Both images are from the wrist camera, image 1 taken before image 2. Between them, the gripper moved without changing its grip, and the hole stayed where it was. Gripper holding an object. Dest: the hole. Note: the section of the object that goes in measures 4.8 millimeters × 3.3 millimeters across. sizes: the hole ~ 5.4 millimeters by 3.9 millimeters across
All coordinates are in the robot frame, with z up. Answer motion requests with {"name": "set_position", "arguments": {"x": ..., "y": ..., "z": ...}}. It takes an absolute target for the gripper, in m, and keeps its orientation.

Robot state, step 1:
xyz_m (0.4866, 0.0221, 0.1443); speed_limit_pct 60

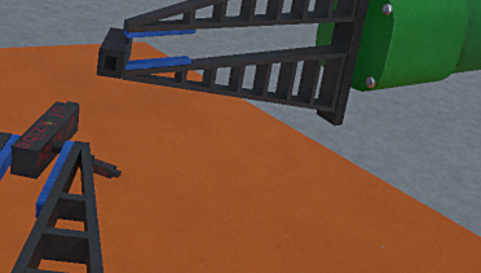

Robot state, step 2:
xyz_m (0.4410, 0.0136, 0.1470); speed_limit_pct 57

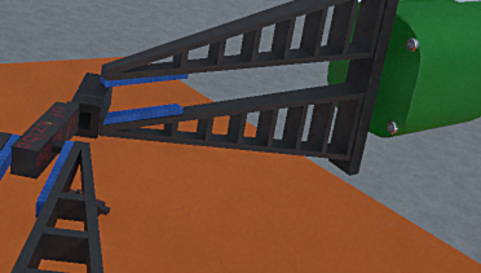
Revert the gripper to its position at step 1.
{"name": "set_position", "arguments": {"x": 0.4866, "y": 0.0221, "z": 0.1443}}
